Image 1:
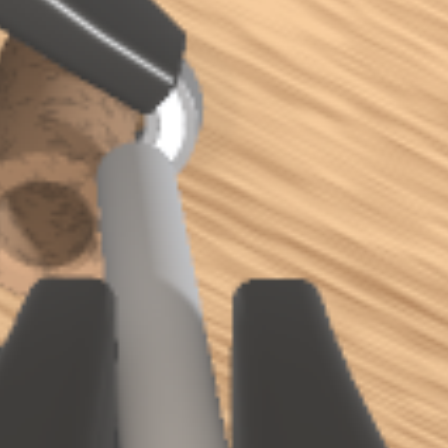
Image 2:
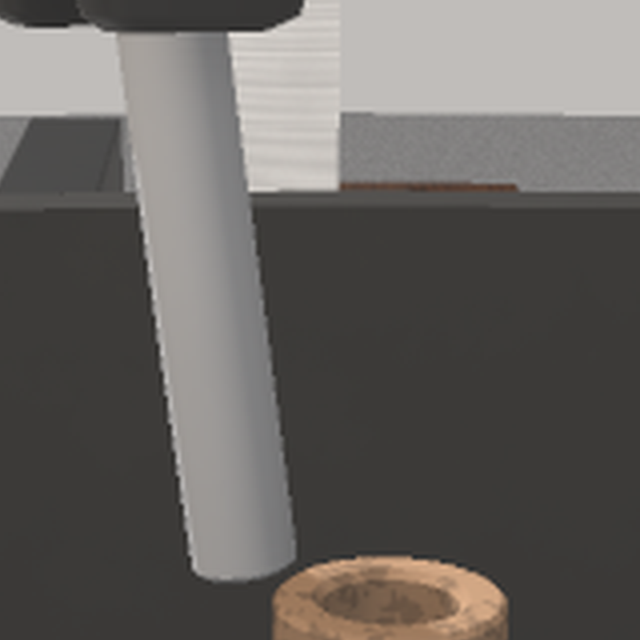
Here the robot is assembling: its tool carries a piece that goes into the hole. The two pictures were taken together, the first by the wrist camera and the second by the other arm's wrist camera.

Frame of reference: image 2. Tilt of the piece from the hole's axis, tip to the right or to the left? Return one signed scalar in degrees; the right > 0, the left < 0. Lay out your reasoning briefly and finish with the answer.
Tip at [245, 565]
30 mm back along its center line: [178, 81]
If it were straight, that would be at [247, 78]
The difference has a component of 69.4 px to the left
At about 17.09 px/mm, that's 69.4 / 17.09 = 4.1 mm
Its rear end leans asin(4.1 / 30) = 8° that way, so its tip points to the right
So: +8

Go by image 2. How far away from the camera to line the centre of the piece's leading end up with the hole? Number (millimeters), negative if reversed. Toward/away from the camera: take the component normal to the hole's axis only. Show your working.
Image 2: tip at [245, 565], hole at [391, 595]
Image 1: tip at [135, 177], hole at [42, 230]
Let g be the gap along the axis, d the offset away from image 2's camera, and s the offset to the right in image 2
s ≈ -8.9 mm
In image 2 it looks 1.6 mm out along the axis: 0.93 g + 0.36 d + 0.02 s = 1.6
In image 1 it looks 6.8 mm across the axis (right is positive): 0.91 d - 0.41 s = 6.8
Solving: g = 0.6 mm, d = 3.5 mm
So: -3.5
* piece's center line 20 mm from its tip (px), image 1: [150, 284]
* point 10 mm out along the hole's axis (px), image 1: [32, 293]
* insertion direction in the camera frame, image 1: [0.04, -0.36, 0.93]
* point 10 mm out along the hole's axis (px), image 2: [395, 436]
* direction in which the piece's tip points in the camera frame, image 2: [0.12, 0.96, 0.24]
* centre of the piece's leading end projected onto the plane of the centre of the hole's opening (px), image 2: [245, 574]
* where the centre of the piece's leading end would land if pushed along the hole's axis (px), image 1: [135, 174]

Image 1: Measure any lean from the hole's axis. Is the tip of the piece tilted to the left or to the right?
The tip is tilted to the left.
